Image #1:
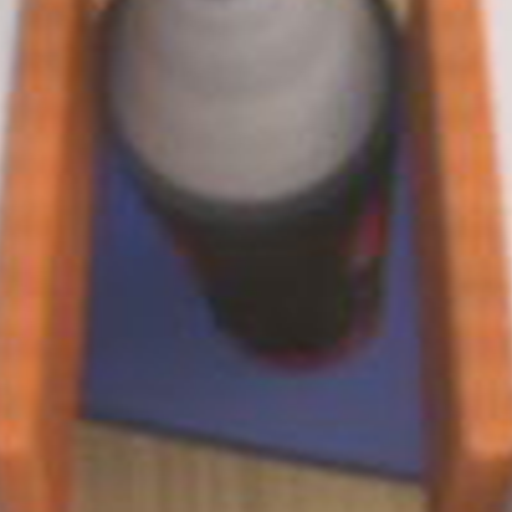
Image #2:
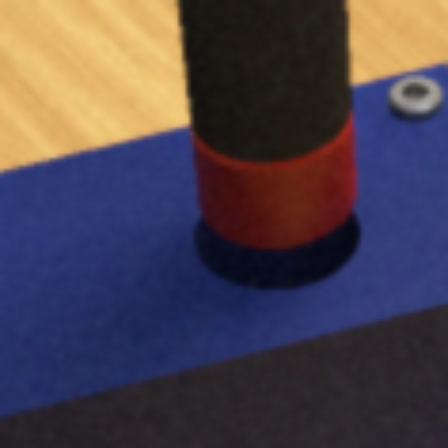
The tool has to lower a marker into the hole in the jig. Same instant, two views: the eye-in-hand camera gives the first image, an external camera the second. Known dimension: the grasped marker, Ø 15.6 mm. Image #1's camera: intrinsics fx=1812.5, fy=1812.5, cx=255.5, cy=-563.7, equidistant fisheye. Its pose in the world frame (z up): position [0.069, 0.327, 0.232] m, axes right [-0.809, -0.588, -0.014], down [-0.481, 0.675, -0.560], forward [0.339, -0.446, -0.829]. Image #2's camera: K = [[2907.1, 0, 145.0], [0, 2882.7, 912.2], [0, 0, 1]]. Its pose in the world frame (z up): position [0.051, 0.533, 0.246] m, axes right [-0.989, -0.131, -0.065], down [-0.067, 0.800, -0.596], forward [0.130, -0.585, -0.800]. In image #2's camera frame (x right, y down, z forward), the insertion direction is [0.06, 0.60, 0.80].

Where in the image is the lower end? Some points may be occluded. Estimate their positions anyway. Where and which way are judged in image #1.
(297, 288)

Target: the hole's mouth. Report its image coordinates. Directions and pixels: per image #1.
(296, 291)

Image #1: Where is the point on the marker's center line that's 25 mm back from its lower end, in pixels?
(288, 251)

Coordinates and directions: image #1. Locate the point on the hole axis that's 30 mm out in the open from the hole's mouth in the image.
(299, 246)

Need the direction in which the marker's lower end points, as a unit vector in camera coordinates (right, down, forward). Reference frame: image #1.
[0.05, 0.56, 0.83]

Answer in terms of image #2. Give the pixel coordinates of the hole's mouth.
(276, 234)

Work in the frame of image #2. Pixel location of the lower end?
(277, 202)

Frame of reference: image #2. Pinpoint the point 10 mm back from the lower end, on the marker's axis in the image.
(271, 120)

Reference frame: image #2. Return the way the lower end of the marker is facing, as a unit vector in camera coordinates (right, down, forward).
[0.10, 0.58, 0.81]

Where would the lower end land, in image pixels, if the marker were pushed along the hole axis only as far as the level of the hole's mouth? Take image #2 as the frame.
(279, 236)

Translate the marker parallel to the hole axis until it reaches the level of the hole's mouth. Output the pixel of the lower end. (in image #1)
(297, 294)

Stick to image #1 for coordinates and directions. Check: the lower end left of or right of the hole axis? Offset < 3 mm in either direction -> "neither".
neither
